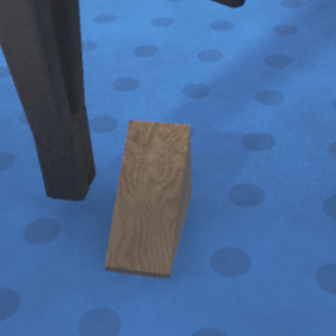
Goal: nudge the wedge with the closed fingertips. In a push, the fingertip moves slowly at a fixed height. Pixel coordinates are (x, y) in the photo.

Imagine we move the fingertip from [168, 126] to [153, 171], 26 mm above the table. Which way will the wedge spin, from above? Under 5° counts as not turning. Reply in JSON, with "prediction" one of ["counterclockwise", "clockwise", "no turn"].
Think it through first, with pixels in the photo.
In the photo, it goes mostly down.
The center of mass is at [153, 195]. Projected to the push's height, it's at [152, 175].
The push's line passes through the center of mass.
Pushing down, through the center of mass, slides it with almost no turn.
Answer: {"prediction": "no turn"}
